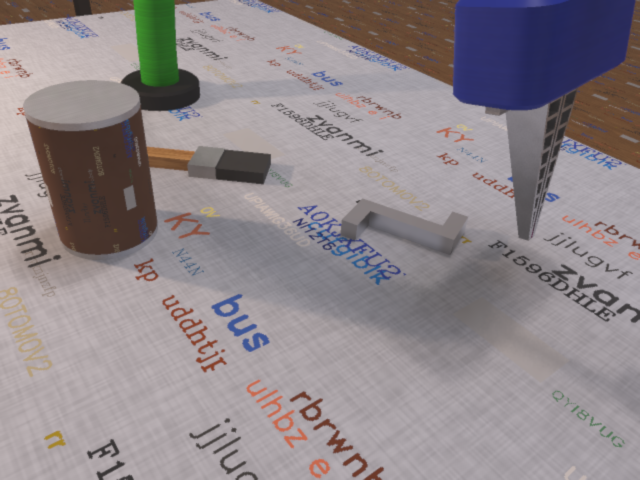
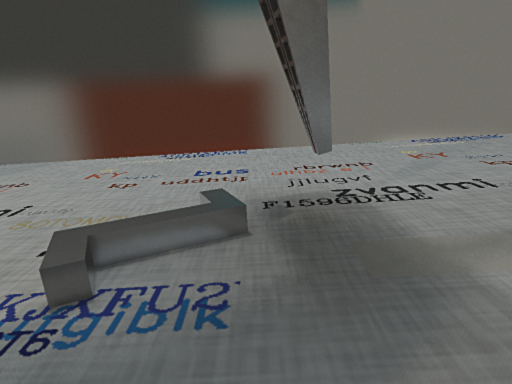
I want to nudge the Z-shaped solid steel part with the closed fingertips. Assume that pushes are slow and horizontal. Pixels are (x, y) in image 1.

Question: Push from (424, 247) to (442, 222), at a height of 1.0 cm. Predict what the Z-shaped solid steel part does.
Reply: It slides, and turns counterclockwise by about 30° (seen from above).
